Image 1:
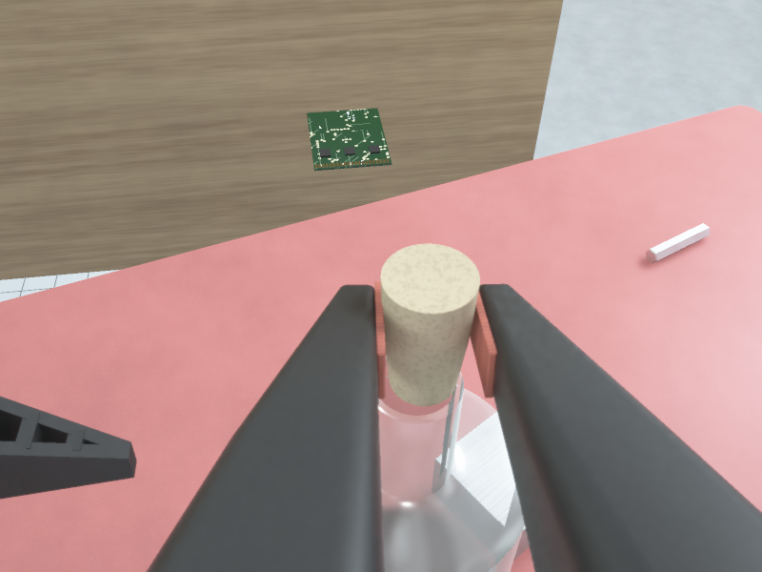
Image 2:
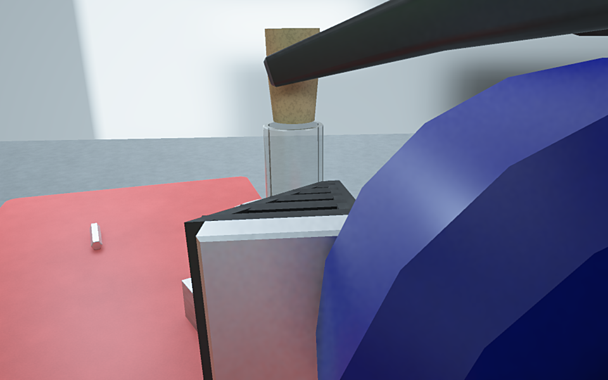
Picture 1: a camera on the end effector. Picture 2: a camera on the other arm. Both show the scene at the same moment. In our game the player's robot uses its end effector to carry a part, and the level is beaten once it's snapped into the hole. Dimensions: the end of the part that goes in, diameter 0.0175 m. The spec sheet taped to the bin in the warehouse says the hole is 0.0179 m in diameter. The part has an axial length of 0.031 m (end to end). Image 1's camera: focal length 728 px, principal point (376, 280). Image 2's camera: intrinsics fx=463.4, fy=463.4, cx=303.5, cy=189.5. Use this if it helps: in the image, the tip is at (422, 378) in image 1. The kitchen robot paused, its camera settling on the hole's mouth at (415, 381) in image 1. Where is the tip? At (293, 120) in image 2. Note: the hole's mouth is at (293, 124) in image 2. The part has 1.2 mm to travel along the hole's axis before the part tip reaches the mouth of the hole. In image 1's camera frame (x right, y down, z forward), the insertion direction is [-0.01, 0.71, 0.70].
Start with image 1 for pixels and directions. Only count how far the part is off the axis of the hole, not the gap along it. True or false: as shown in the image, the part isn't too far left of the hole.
True

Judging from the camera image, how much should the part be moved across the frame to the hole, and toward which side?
1.6 mm toward the left
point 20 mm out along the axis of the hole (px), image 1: (419, 319)
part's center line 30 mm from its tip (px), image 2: (292, 30)
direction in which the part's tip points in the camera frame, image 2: [0.01, 0.95, 0.32]
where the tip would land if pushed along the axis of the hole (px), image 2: (294, 123)
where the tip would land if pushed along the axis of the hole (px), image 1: (422, 381)
